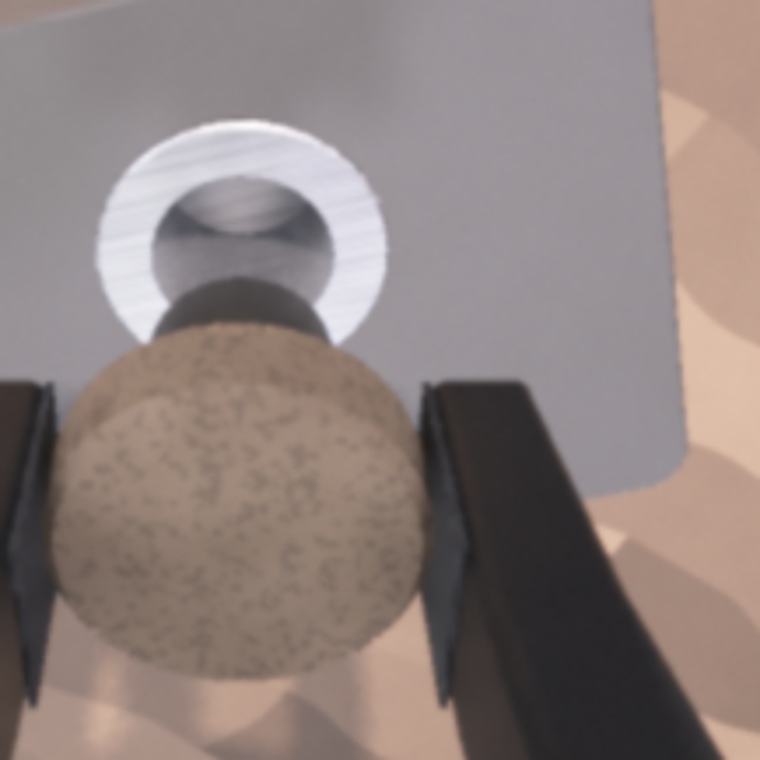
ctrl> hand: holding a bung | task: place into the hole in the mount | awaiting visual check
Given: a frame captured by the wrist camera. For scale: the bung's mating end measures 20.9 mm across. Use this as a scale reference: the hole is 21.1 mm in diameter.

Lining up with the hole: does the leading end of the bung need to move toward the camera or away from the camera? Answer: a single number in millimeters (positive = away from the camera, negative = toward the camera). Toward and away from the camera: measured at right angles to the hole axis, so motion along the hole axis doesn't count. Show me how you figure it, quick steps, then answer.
Leading end at (240, 356), hole at (242, 258)
Gap along the axis ≈ 27.8 mm
Pushed straight in, it lands at (240, 211)
Its miss has a component of 47.4 px toward the camera
Scale that way ≈ 7.75 px/mm
Offset = 47.4 / 7.75 = 6.1 mm
Answer: 6.1
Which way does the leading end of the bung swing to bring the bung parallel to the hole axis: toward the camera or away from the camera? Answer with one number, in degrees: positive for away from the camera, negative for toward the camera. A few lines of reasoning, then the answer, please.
If it were straight, the bung would be seen about 35° from end-on
It's seen about 34° from end-on
Its tail end leans 35 - 34 = 1° toward the camera, so its leading end points away from the camera
Answer: -1
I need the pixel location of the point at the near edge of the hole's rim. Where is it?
(242, 175)
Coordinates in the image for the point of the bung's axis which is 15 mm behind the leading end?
(238, 461)
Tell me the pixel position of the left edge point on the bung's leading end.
(149, 356)
